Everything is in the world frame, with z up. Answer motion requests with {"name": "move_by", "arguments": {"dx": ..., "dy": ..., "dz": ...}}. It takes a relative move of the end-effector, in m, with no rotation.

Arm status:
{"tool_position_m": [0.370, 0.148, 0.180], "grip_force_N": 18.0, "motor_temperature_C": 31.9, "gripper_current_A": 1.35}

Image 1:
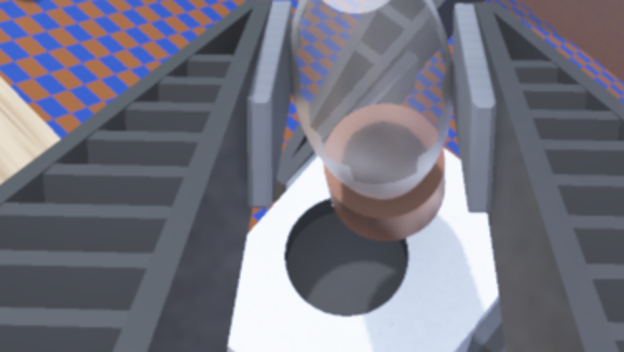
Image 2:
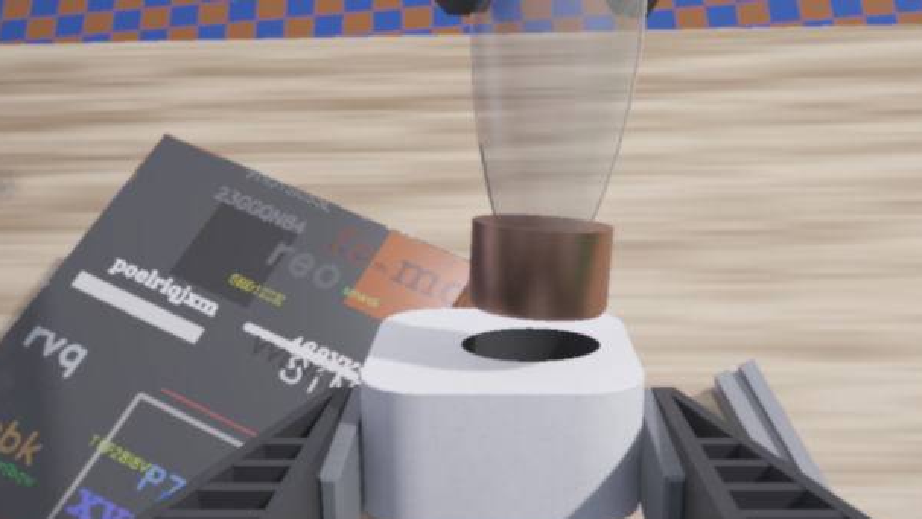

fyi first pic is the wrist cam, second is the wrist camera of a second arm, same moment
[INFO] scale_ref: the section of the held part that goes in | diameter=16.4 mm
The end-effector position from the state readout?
[0.370, 0.148, 0.180]
